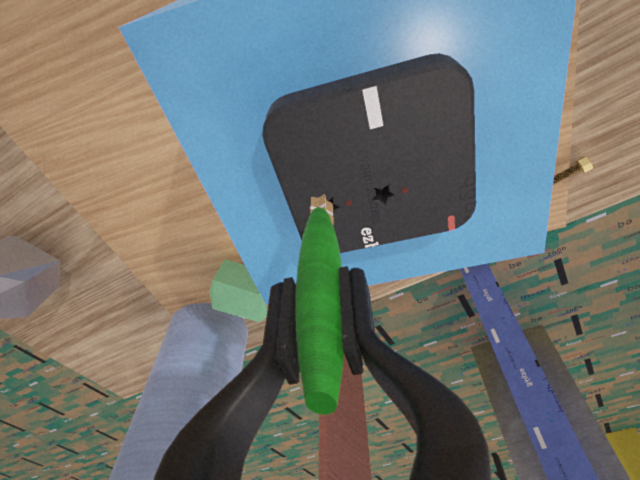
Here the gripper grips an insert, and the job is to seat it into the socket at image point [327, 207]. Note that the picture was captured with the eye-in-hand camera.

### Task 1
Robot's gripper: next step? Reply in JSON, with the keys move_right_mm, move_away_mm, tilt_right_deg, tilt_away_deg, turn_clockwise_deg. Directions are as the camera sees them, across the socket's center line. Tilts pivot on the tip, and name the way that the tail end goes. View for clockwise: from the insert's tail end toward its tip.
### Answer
{"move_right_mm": 2.4, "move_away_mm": 7.3, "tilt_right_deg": 0, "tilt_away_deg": 0, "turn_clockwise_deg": 0}
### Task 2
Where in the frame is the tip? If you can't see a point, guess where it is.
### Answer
[320, 202]
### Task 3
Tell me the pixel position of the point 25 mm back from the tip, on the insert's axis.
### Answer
[320, 254]
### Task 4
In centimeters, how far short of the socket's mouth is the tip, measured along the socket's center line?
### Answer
0.82 cm
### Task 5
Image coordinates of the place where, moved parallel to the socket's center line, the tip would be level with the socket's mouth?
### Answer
[320, 189]
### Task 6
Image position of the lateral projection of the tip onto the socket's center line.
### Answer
[328, 221]
